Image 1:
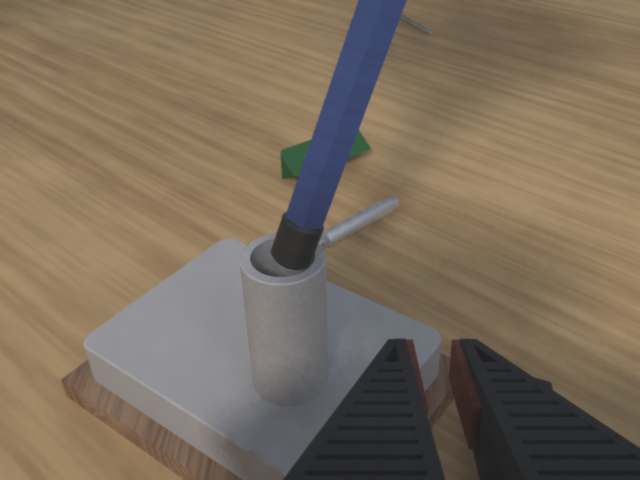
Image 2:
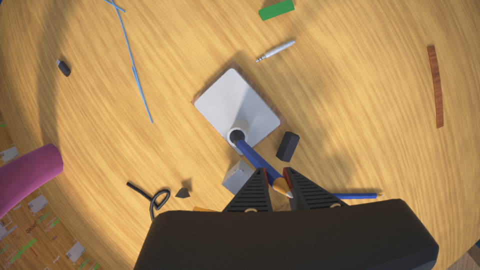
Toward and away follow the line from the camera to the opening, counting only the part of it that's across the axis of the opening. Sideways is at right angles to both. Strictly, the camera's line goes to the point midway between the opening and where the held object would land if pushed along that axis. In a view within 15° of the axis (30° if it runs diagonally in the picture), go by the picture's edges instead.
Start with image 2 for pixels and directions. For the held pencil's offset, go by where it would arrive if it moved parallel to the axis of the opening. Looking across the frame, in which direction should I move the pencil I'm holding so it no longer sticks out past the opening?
To the left.

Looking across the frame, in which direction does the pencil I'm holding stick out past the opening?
To the right.

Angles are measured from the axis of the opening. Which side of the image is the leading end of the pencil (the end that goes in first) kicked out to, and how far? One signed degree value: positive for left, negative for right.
18°

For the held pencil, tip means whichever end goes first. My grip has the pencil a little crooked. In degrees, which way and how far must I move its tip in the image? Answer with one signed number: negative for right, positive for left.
-18°

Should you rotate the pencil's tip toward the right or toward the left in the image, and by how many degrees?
Toward the right, 18°

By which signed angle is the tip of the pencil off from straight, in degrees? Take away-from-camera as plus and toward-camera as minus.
+10°

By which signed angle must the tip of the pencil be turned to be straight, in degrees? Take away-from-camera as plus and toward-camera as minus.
-10°

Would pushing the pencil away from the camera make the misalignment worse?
Yes

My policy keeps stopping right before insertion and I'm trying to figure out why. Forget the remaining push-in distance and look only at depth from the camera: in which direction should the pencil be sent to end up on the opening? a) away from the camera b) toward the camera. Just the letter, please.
b

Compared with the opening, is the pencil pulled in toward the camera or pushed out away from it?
Pushed out
